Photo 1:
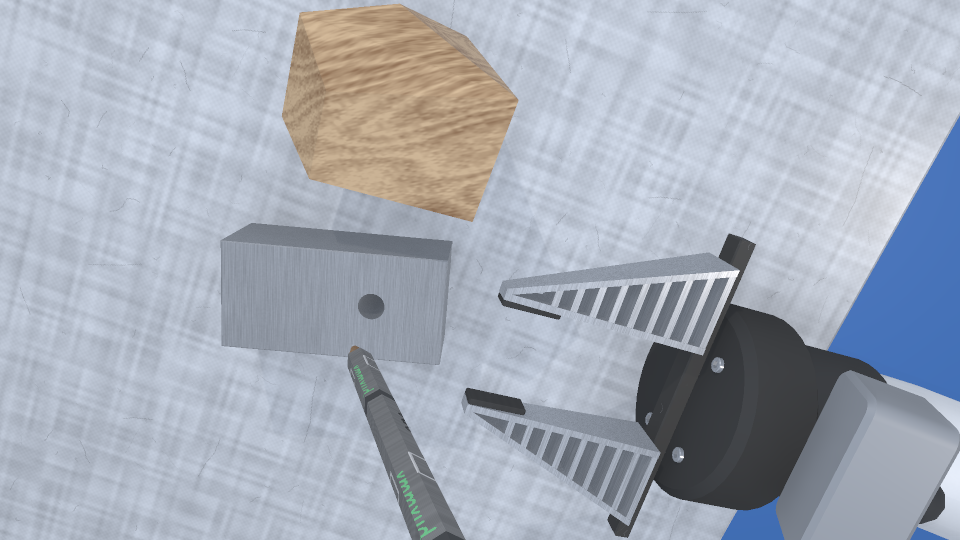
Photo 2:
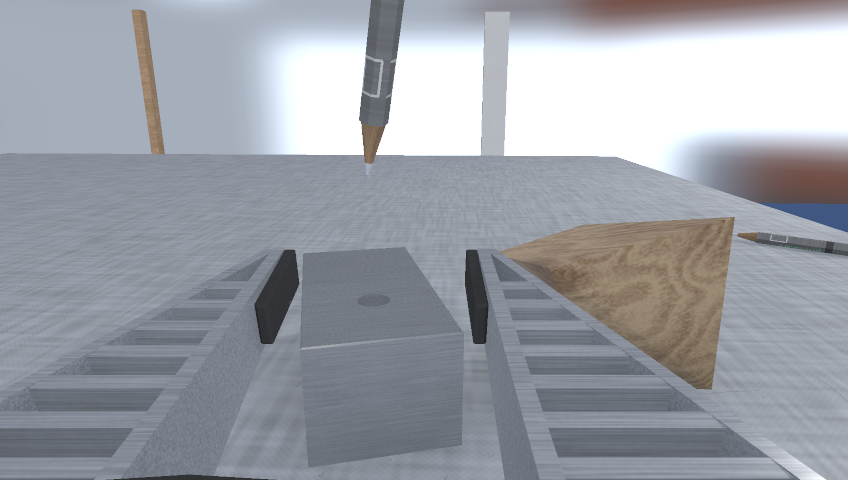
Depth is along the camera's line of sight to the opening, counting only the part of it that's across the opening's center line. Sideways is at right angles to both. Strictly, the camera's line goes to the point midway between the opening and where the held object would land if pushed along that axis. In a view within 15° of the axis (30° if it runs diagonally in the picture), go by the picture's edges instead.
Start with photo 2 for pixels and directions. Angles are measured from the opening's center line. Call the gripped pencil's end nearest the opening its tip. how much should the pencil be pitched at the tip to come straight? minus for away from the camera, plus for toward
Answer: +17°

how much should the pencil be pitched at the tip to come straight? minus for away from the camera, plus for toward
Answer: +17°

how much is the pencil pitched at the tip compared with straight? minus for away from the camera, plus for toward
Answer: -17°

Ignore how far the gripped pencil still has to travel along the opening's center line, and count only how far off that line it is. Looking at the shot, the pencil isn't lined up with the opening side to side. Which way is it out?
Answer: Left

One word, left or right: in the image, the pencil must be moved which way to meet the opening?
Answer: right

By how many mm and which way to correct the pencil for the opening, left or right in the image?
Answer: 0.6 mm right

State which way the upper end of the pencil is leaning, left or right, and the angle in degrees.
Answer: Right, 8 degrees

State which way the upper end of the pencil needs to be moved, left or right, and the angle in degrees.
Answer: Left, 8 degrees
